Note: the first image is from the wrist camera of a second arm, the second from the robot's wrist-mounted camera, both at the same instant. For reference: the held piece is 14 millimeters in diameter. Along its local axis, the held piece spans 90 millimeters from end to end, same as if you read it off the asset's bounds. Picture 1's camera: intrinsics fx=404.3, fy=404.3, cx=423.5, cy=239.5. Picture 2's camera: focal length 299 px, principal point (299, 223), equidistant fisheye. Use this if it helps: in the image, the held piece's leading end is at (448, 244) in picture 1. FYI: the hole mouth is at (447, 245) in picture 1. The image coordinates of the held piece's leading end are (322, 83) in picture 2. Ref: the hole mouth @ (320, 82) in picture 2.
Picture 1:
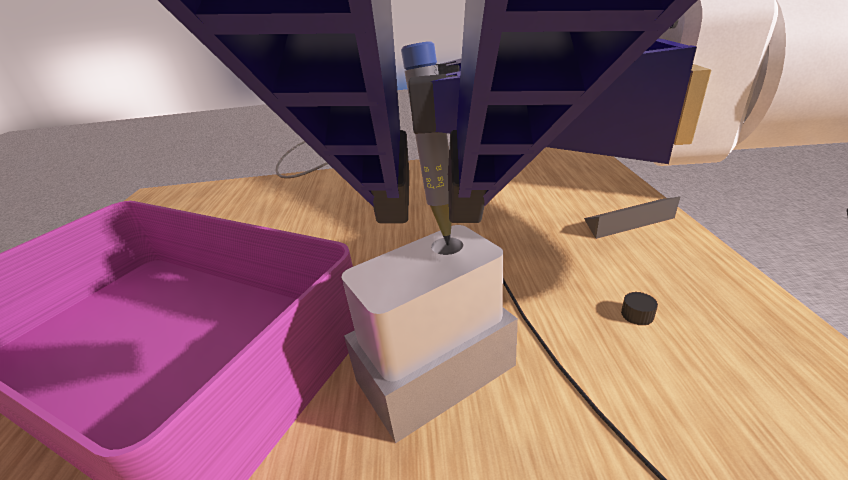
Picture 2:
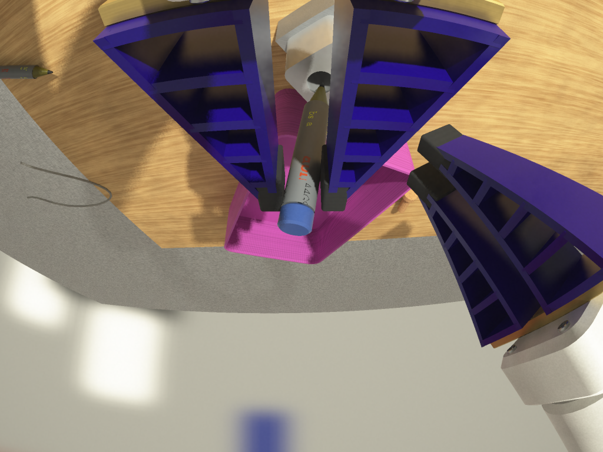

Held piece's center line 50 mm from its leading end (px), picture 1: (432, 143)
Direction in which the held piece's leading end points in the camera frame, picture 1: [0.16, 0.92, 0.37]
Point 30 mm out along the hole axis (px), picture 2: (323, 116)
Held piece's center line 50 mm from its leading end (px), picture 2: (309, 150)
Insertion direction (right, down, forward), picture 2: [0.00, -0.88, 0.48]
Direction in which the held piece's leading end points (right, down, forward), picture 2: [0.17, -0.90, 0.40]
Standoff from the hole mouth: 1.2 mm
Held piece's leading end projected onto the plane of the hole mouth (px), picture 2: (322, 82)
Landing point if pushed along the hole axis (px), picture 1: (448, 246)
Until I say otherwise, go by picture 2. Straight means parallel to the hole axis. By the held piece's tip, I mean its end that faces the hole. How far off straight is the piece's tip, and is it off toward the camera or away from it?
4°, toward the camera
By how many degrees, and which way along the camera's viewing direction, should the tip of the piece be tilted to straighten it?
4° away from the camera
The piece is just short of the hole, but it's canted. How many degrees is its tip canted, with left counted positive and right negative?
-10°
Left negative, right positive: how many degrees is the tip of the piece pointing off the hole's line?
10°
